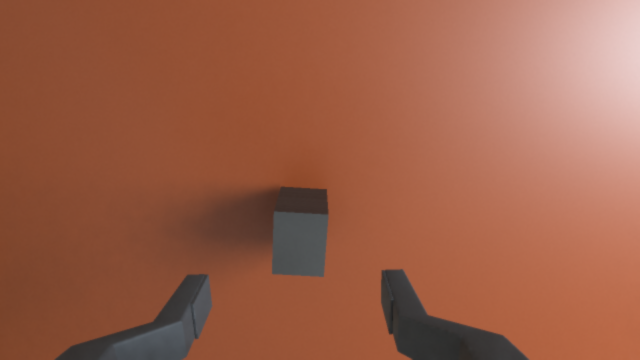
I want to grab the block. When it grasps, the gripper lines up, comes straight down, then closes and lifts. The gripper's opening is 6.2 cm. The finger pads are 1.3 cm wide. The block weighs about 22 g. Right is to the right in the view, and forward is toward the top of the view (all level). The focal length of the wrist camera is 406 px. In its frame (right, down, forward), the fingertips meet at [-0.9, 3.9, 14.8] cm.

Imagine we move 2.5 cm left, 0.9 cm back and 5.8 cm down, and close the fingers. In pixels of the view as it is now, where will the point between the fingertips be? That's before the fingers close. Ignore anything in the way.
[251, 240]

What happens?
A finger hits the block on the way in.
